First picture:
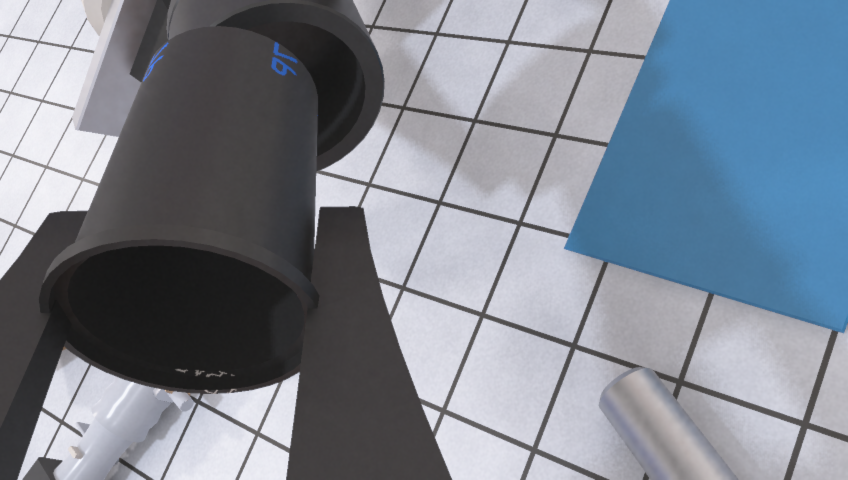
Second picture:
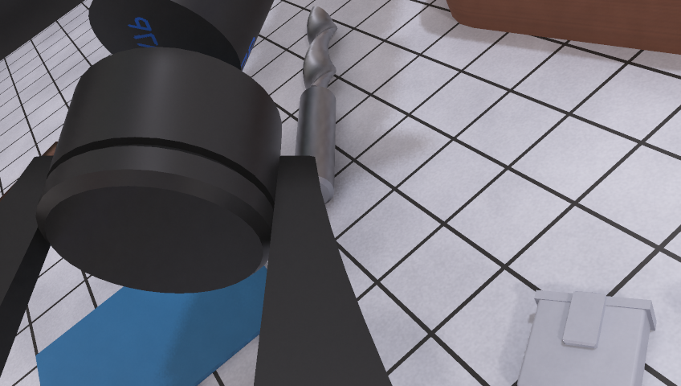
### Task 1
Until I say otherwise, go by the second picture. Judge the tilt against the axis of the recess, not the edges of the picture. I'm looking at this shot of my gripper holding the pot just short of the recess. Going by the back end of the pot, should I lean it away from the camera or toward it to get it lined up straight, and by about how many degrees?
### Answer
Away from the camera, 14°
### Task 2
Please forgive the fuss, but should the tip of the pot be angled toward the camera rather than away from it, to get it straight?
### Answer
Yes
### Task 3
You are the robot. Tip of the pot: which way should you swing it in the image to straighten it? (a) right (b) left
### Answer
a
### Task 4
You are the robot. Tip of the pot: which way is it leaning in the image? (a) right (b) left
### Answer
b
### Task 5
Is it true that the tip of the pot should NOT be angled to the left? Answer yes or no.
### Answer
yes
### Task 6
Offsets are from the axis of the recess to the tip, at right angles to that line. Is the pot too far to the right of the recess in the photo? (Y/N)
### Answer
N
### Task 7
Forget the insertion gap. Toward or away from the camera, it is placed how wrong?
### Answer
Too much toward the camera
